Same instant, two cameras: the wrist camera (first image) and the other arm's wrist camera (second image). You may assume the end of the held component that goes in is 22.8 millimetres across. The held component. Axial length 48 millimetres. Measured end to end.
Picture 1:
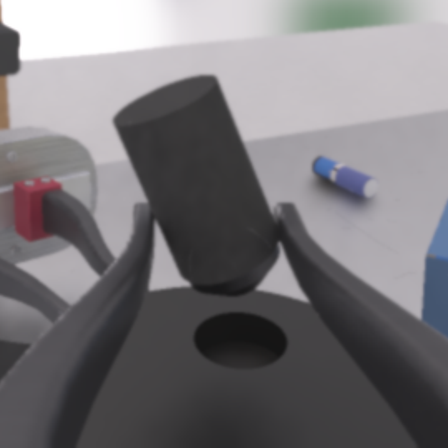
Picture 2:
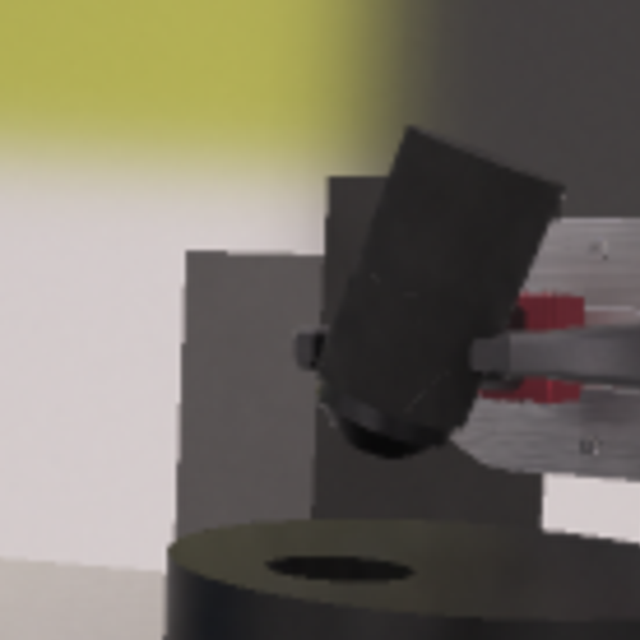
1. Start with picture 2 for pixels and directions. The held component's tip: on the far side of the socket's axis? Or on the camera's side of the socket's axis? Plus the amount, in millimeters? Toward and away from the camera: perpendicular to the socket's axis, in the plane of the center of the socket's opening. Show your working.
Picture 2: tip at (370, 444), socket at (339, 568)
Picture 1: tip at (242, 282), socket at (240, 338)
Let g be the gap along the axis, d the offset away from picture 2's camera, and s the offset to the right in picture 2
s ≈ 3.9 mm
In picture 2 it looks 19.8 mm out along the axis: 0.99 g + 0.17 d = 19.8
In picture 1 it looks 0.3 mm across the axis (right is positive): 0.63 d - 0.78 s = 0.3
Solving: g = 19.1 mm, d = 5.3 mm
Answer: Far side, 5.3 mm

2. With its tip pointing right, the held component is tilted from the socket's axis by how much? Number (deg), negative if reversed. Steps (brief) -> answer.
Tip at (370, 444)
30 mm back along its center line: (441, 268)
If it were straight, that would be at (380, 253)
The difference has a component of 60.2 px right
At about 6.49 px/mm, that's 60.2 / 6.49 = 9.3 mm
Its rear end leans asin(9.3 / 30) = 18° that way, so its tip points left
Answer: -18

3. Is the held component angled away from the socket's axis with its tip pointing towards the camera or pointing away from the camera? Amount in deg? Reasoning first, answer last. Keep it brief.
If it were straight, the held component would be seen about 86° from end-on
It's seen about 75° from end-on
Its rear end leans 86 - 75 = 11° towards the camera, so its tip points away from the camera
Answer: Away, 11 deg
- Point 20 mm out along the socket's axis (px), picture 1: (240, 264)
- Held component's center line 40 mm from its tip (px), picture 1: (178, 130)
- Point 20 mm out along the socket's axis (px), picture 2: (346, 440)
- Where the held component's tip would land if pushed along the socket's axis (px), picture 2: (364, 564)
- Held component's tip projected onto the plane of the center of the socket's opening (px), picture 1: (241, 355)
